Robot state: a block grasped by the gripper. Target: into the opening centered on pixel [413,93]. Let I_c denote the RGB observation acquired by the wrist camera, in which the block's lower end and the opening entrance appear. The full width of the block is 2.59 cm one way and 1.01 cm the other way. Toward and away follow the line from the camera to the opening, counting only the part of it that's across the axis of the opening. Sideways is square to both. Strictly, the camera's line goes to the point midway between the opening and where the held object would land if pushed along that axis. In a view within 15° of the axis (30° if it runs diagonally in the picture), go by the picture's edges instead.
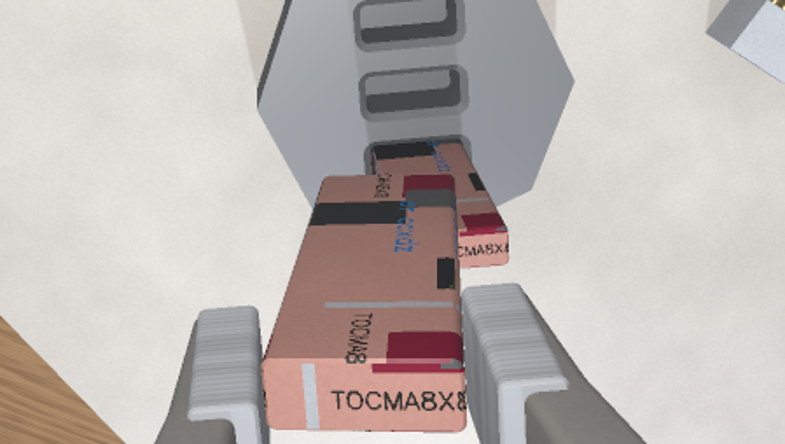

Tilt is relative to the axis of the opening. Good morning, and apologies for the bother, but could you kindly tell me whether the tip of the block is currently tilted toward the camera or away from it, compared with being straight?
Away

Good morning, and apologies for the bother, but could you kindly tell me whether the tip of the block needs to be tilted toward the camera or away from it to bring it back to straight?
Toward

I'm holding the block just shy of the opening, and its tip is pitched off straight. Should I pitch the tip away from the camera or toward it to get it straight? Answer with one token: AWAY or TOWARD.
TOWARD

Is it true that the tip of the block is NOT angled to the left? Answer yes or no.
yes

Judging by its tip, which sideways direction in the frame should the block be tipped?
Left

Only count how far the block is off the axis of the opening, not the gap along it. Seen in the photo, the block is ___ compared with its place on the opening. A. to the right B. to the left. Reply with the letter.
B

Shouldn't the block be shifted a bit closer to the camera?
No

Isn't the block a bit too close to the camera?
Yes
